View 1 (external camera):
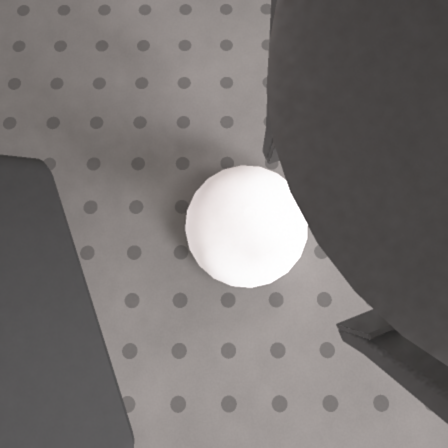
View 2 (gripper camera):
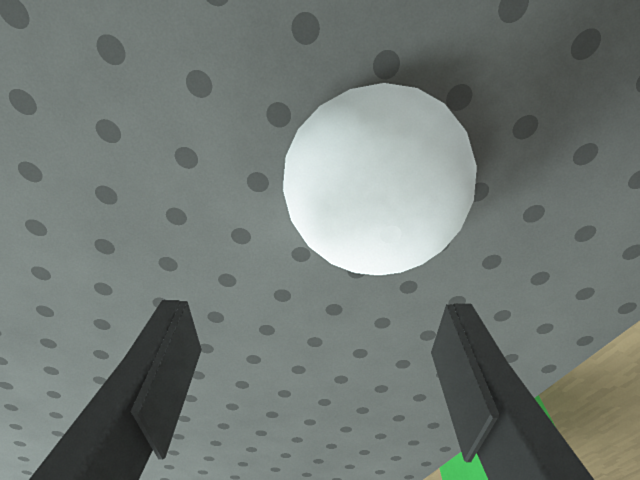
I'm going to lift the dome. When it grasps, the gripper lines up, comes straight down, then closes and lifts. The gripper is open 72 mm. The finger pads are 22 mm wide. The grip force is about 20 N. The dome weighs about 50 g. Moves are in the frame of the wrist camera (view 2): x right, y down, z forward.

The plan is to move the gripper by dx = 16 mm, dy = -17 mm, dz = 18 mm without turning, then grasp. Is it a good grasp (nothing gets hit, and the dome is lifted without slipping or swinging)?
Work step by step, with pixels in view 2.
Open fingertips: (259, 265) and (465, 267)
Their height above the table: 24 mm
Way in: clear.
The fingers overlap it by 8 mm from their tips.
They meet a corner or a slope.
That's too steep for friction to hold.
Answer: No.

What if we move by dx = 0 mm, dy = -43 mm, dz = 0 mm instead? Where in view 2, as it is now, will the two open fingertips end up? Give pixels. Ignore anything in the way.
(195, 181) and (437, 185)

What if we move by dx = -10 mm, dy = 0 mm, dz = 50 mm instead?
(213, 297) and (376, 299)

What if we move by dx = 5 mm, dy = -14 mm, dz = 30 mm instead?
(236, 269) and (424, 271)

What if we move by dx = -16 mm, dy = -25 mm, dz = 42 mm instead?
(194, 241) and (366, 243)

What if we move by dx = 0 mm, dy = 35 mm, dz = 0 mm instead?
(195, 442) and (437, 444)
